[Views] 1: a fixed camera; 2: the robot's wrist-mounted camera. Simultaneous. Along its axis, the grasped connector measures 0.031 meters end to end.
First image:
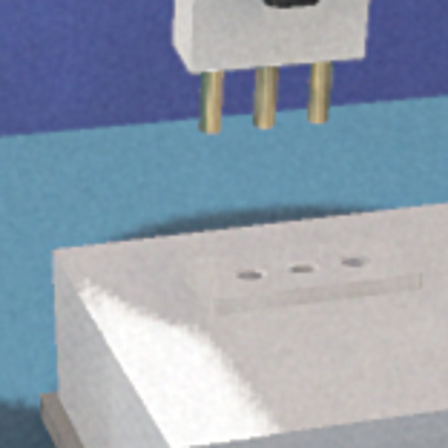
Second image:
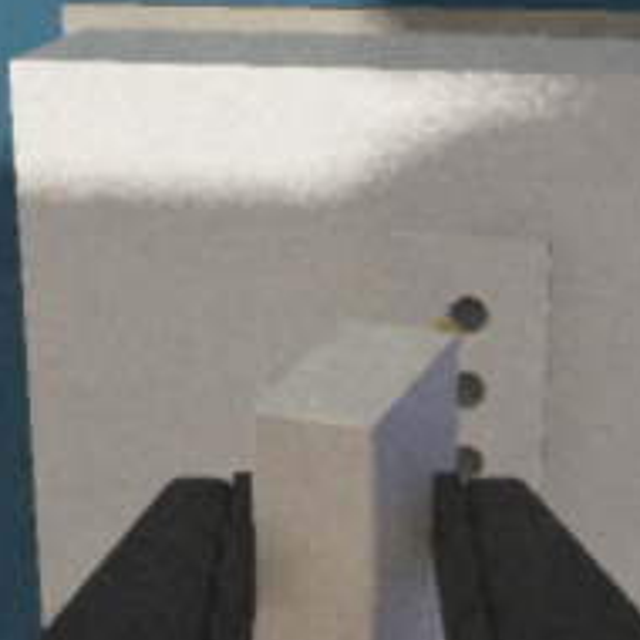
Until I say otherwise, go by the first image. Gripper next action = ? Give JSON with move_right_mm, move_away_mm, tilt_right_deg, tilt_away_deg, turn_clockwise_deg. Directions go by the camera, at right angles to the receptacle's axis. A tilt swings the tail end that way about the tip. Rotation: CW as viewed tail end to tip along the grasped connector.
{"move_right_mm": 5.3, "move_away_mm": 1.9, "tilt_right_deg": -4, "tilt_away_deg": 11, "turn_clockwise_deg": 0}

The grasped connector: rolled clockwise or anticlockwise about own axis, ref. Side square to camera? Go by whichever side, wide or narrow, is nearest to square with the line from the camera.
Anticlockwise

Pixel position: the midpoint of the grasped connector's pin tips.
(263, 123)

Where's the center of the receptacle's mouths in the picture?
(302, 267)

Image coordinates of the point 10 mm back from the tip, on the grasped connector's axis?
(267, 60)

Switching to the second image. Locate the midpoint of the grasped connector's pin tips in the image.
(443, 422)

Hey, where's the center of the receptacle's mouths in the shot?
(466, 391)

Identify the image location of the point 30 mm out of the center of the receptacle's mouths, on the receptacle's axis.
(436, 516)

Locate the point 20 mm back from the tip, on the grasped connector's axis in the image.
(366, 516)

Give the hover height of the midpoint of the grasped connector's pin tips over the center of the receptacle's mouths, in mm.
22.6

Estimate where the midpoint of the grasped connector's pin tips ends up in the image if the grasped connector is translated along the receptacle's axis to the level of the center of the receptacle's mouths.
(465, 339)

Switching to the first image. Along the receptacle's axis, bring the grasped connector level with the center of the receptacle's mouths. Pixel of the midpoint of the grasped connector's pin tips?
(266, 272)

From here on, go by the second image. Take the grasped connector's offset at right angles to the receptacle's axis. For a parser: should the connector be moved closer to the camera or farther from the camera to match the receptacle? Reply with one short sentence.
It should be moved farther from the camera.

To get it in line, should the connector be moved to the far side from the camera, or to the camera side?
To the far side from the camera, 5.4 mm.

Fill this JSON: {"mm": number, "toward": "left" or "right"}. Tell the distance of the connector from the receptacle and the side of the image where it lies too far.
{"mm": 1.4, "toward": "left"}

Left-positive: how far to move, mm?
-1.4 mm
